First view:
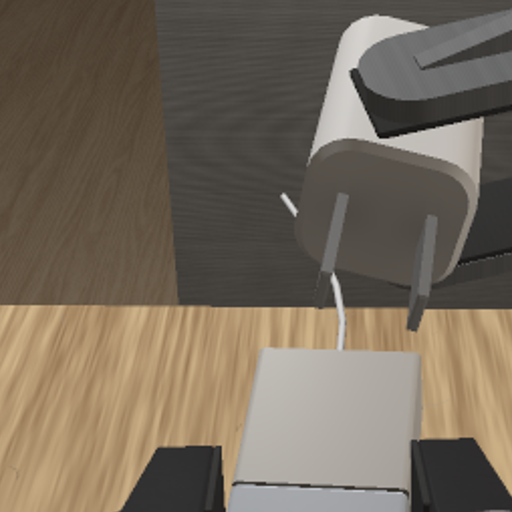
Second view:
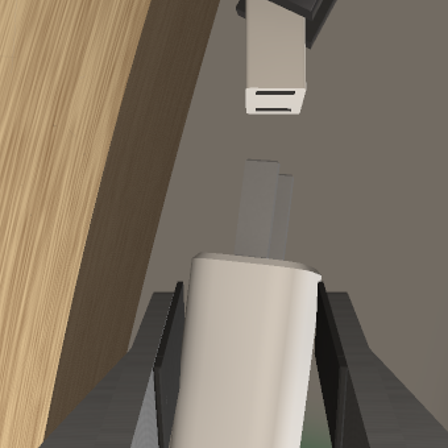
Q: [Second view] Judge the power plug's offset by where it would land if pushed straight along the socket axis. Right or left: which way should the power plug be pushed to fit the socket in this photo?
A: It should be pushed to the right.
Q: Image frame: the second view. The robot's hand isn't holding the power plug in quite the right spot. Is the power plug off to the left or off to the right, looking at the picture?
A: It's off to the left.
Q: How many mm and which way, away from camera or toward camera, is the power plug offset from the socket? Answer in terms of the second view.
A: 2.0 mm toward the camera.
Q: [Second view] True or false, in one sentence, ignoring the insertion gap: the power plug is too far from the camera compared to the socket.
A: False, it is not too far from the camera.
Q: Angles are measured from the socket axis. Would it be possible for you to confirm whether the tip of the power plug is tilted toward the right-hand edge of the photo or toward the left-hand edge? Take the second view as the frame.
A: It is tilted toward the right-hand edge.
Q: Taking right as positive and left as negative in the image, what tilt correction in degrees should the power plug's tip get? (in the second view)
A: -7°
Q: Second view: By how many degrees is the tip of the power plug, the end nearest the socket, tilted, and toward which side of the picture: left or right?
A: 7° to the right
